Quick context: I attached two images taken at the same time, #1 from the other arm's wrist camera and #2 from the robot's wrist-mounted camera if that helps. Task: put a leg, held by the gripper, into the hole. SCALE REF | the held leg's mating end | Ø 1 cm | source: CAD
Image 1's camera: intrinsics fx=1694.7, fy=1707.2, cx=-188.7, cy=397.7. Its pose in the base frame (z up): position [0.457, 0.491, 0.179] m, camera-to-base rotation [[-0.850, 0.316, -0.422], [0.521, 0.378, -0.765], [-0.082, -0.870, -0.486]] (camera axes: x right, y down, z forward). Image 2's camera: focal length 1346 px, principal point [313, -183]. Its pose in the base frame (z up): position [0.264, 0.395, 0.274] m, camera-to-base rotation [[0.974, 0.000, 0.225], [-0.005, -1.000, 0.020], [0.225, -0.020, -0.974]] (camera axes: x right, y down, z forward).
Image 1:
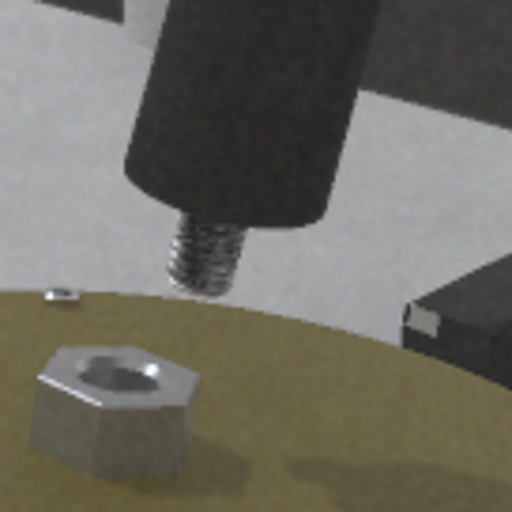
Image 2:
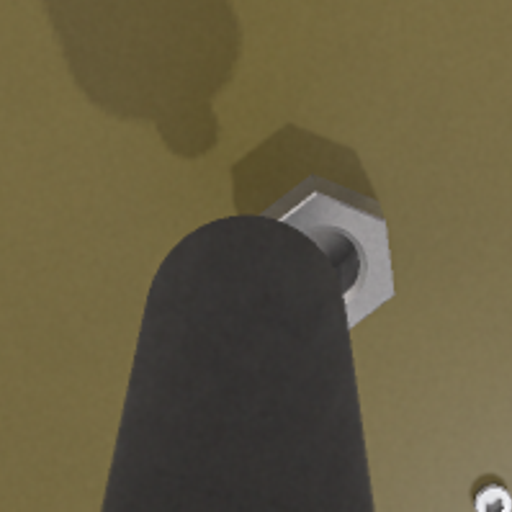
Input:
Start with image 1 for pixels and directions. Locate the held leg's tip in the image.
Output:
[197, 282]
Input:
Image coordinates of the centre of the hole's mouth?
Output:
[120, 374]
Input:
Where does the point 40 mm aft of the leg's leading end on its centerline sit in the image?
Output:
[271, 13]
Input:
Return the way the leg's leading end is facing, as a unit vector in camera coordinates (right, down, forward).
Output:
[-0.14, 0.86, 0.49]
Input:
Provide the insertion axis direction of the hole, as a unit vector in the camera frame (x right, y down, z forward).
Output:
[-0.06, 0.92, 0.39]
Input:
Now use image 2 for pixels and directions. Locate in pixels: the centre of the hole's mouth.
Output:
[325, 267]
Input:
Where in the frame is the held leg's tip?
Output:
[246, 296]
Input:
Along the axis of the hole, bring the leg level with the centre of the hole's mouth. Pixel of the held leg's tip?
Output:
[246, 269]
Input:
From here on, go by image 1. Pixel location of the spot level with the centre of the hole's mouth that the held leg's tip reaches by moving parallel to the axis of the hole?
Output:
[185, 360]
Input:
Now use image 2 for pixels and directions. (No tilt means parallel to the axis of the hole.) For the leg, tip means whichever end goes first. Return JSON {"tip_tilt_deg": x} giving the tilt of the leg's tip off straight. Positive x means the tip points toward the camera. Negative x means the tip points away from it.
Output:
{"tip_tilt_deg": -8}
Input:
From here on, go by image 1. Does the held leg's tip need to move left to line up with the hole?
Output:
Yes
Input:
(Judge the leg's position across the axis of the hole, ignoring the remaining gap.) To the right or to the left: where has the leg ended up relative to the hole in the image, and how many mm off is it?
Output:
To the right, 9.0 mm
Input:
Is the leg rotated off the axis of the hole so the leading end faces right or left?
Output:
Left
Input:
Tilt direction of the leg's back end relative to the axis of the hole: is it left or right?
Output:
Right
